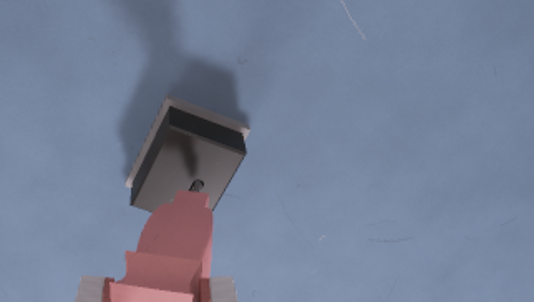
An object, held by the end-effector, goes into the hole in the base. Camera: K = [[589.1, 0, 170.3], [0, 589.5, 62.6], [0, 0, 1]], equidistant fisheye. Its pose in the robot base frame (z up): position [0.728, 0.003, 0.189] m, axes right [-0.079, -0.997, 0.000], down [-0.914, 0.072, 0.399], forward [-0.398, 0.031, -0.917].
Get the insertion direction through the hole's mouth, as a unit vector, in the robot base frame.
[0.00, 0.00, -1.00]

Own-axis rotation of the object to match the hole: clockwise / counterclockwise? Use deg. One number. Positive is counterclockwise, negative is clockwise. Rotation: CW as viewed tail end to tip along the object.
-23

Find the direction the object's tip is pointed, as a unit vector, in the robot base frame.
[-0.12, -0.20, -0.97]

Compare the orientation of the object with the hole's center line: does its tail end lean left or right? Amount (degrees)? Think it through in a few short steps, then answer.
Tip at (197, 193)
50 mm back along its center line: (167, 283)
If it were straight, that would be at (204, 298)
The difference has a component of 36.3 px left
At about 3.64 px/mm, that's 36.3 / 3.64 = 10.0 mm
Its tail end leans asin(10.0 / 50) = 12° that way, so its tip points right
Answer: Left, 12°

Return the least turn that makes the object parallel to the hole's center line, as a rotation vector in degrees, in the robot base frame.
[11, -7, 0]

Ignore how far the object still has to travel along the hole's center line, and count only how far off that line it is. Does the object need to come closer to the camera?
No.

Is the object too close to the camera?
Yes.

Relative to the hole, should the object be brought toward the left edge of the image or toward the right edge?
It should be brought toward the left edge.

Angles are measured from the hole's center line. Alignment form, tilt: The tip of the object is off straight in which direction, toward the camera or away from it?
The tip is off straight by 7° away from the camera.

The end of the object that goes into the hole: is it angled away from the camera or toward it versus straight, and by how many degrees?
Away from the camera, 7°

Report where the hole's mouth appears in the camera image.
(193, 193)

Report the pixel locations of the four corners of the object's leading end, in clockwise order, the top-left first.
(194, 180), (201, 181), (200, 206), (194, 206)

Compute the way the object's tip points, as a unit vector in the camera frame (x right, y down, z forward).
[0.21, -0.30, 0.93]

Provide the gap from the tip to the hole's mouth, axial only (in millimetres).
5.6 mm

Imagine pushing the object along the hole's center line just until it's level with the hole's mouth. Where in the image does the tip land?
(197, 184)
